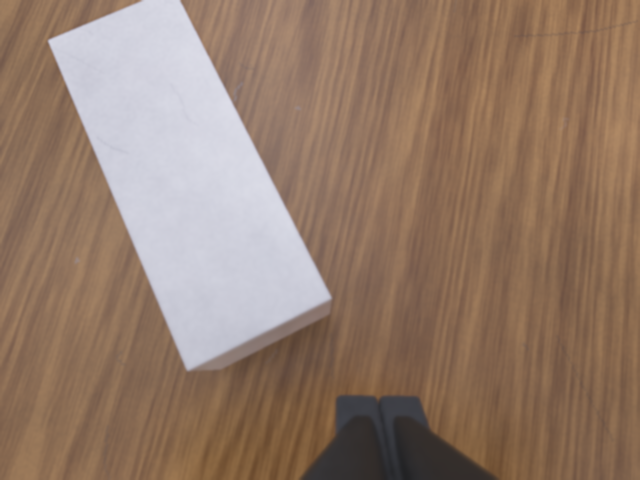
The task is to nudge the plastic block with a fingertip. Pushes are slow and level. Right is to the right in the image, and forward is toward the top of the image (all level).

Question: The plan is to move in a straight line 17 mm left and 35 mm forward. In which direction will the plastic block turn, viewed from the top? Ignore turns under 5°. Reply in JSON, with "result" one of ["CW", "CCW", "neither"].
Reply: {"result": "CCW"}

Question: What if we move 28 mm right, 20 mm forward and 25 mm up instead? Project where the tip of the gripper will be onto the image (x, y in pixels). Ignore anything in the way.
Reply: [580, 294]
